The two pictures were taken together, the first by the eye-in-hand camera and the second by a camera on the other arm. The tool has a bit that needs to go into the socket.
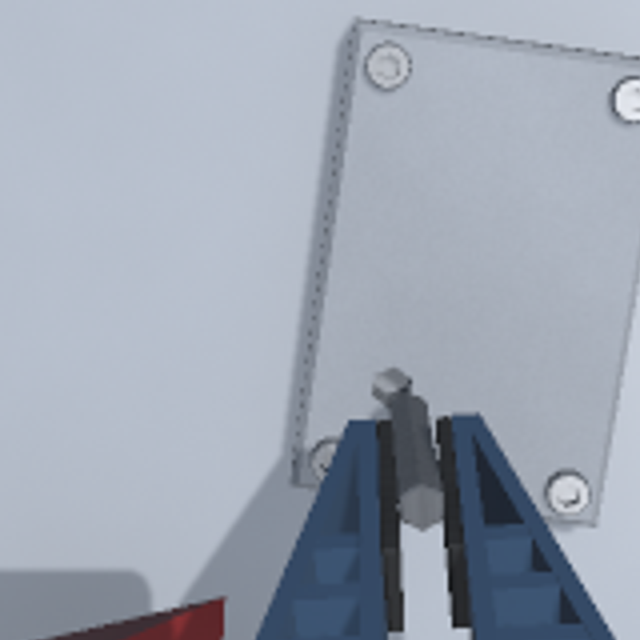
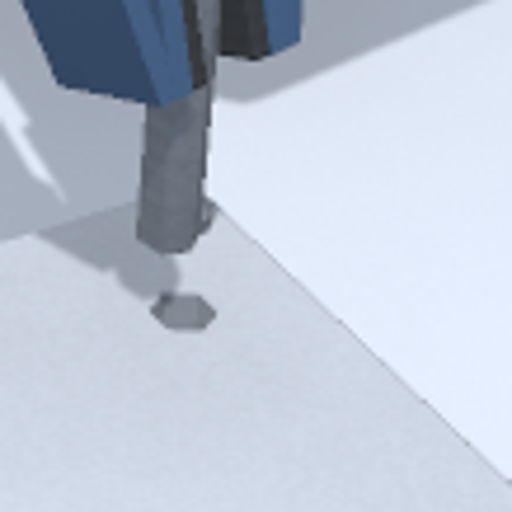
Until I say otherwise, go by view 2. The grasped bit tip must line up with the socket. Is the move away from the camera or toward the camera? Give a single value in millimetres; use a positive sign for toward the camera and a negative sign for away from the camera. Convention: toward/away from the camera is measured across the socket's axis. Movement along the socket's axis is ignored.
-0.9

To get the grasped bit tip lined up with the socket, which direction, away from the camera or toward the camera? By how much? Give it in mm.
away, 0.9 mm

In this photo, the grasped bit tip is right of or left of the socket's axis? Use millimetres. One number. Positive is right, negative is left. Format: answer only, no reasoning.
-1.9

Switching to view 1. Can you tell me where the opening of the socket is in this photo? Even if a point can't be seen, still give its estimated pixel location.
(391,388)

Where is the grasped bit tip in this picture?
(408,410)

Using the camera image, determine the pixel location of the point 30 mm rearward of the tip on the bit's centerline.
(419,488)

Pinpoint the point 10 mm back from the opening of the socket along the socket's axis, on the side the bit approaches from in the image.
(394,409)

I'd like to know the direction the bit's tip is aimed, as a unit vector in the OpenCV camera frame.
[0.01, -0.15, 0.99]

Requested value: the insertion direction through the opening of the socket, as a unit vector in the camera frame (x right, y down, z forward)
[0.01, -0.15, 0.99]

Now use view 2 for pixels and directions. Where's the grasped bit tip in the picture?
(167,238)

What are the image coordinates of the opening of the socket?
(183,309)

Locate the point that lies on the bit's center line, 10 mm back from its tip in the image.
(175,145)

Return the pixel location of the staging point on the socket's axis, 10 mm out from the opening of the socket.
(191,220)

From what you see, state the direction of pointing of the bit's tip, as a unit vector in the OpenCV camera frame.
[0.00, 0.85, 0.52]

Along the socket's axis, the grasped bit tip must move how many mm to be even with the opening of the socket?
8.5 mm

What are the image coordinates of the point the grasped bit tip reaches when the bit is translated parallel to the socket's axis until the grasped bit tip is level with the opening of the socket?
(161,314)

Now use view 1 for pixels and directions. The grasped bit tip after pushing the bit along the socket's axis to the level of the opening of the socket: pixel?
(406,392)
